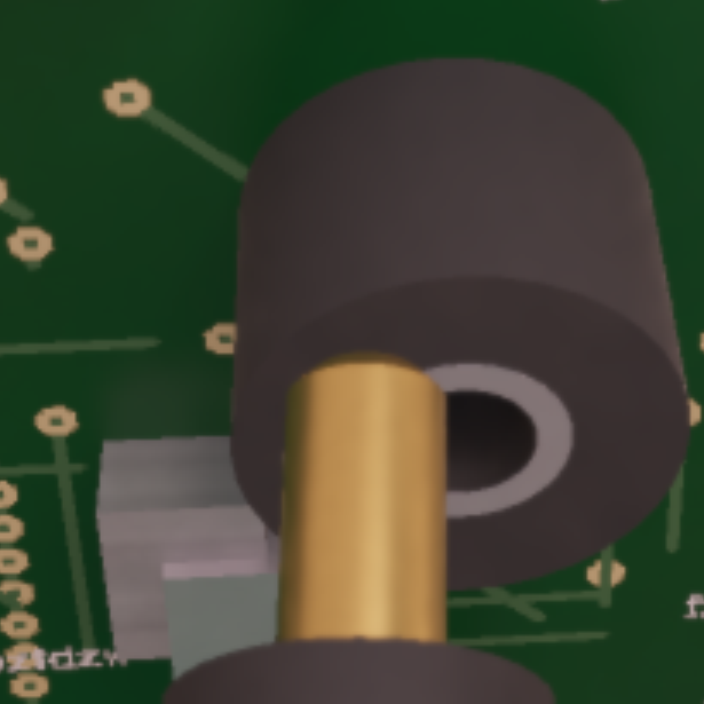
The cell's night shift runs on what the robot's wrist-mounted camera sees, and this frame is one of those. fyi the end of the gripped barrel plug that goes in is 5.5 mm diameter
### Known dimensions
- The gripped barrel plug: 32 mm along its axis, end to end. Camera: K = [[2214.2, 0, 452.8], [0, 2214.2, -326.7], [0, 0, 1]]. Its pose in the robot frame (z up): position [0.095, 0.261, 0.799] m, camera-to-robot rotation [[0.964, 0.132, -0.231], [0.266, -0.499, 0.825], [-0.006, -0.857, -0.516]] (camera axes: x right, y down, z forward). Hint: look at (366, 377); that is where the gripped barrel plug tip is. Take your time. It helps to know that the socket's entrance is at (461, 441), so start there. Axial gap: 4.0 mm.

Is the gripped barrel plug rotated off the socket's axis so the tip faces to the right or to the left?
right
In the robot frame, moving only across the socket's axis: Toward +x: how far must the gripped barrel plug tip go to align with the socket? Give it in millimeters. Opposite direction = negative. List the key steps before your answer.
Move to the right ≈ 3.3 mm, along [0.95, 0.32, 0.02]
Move further from the camera ≈ 8.4 mm, along [0.02, 0.01, -1.00]
x: 3.3 × 0.95 + 8.4 × 0.02 = 3.3 mm
So: 3.3
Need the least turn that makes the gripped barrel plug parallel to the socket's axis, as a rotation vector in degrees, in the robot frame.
[-15, -5, 3]
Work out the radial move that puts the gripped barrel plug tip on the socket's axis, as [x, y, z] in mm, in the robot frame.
[3.3, 1.1, -8.3]
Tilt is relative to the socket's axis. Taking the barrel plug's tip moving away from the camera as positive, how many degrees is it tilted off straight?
-16°
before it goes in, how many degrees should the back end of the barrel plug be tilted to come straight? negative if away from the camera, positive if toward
+16°
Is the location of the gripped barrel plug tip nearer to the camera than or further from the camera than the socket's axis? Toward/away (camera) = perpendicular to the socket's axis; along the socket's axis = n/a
nearer
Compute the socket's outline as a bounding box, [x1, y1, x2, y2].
[385, 388, 537, 492]
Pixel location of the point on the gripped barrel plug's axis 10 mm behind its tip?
(360, 674)
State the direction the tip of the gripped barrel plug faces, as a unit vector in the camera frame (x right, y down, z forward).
[-0.01, -0.73, 0.68]
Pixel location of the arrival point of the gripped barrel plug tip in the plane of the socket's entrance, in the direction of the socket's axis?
(364, 291)
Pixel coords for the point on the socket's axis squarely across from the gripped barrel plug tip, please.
(467, 529)
